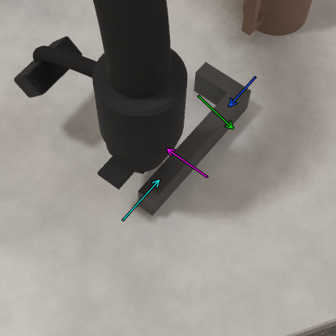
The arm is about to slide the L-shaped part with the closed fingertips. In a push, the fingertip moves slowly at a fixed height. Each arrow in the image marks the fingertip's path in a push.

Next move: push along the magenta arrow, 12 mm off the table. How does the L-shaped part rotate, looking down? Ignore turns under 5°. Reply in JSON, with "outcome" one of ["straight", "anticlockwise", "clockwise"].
{"outcome": "clockwise"}
